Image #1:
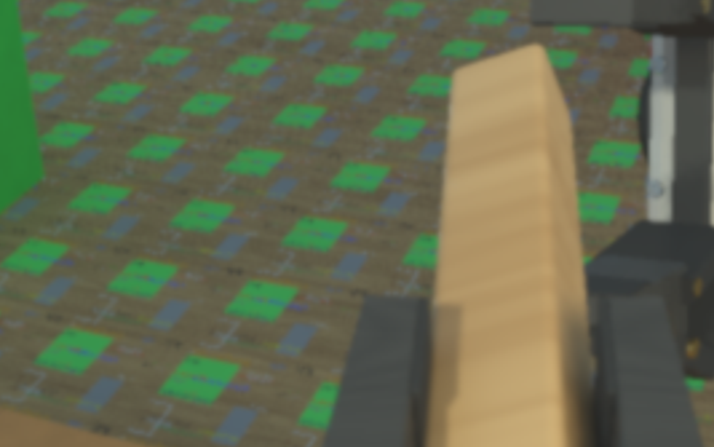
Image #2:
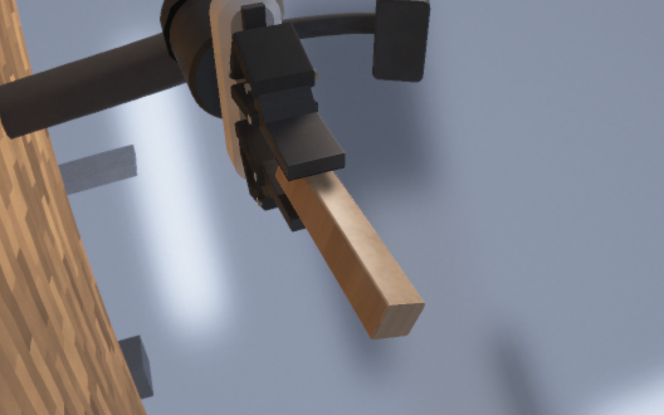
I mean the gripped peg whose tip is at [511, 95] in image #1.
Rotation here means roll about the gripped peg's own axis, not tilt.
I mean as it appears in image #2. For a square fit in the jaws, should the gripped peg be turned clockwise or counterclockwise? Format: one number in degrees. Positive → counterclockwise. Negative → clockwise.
20
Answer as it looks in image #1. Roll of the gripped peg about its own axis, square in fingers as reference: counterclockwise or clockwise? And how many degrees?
20 degrees counterclockwise
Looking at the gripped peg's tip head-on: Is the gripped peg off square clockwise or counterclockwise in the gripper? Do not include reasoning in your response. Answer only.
clockwise
